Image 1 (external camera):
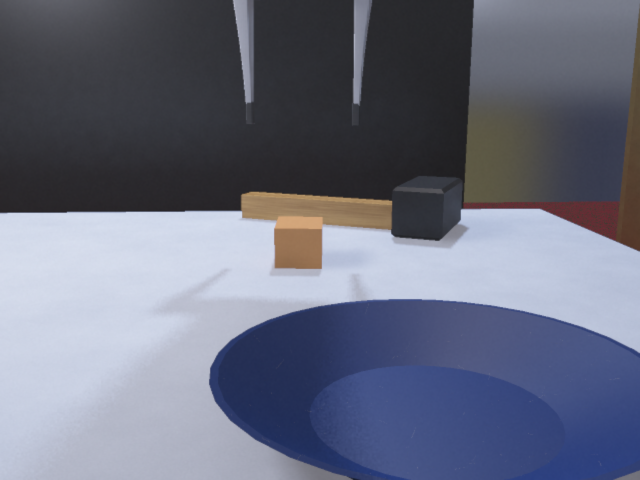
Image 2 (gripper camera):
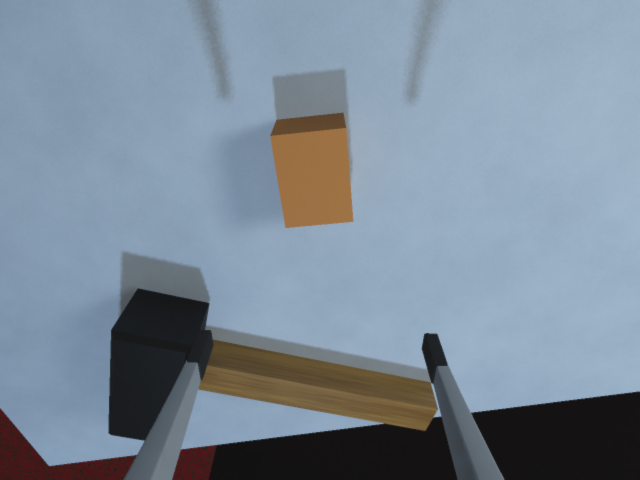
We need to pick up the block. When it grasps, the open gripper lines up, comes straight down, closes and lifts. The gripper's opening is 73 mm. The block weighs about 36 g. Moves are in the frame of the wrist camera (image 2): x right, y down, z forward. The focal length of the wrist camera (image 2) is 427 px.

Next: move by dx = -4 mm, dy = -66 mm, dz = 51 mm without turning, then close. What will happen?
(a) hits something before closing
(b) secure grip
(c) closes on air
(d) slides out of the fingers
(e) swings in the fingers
b
